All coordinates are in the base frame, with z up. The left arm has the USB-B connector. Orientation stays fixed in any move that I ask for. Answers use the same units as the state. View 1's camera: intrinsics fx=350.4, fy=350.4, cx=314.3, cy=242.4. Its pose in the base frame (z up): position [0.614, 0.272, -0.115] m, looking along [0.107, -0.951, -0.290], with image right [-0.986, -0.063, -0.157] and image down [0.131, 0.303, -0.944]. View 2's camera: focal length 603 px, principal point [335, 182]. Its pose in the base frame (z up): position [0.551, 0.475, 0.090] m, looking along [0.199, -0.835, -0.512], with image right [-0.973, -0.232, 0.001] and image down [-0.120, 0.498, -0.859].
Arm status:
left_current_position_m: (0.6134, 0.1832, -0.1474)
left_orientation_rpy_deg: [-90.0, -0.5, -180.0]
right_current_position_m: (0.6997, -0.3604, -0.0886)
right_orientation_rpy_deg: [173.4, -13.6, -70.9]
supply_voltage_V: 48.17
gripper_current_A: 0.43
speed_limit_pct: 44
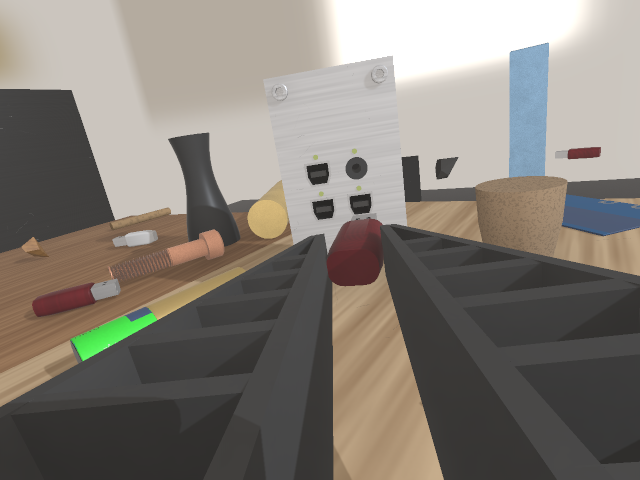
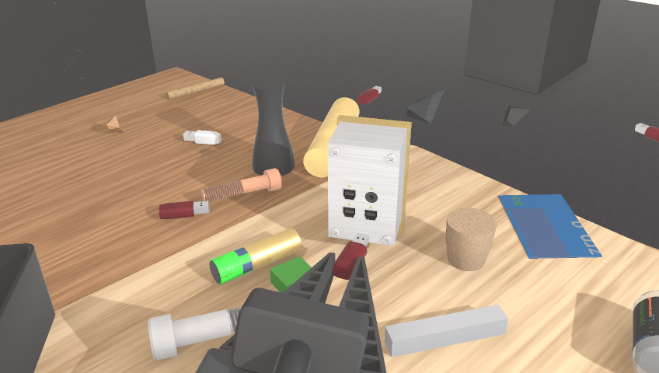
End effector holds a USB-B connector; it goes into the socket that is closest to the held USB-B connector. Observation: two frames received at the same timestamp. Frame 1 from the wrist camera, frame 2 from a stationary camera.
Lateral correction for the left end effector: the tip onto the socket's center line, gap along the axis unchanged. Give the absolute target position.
(0.6133, 0.1832, -0.1455)

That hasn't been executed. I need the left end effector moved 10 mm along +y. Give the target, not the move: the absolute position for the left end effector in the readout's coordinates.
(0.6134, 0.1932, -0.1474)
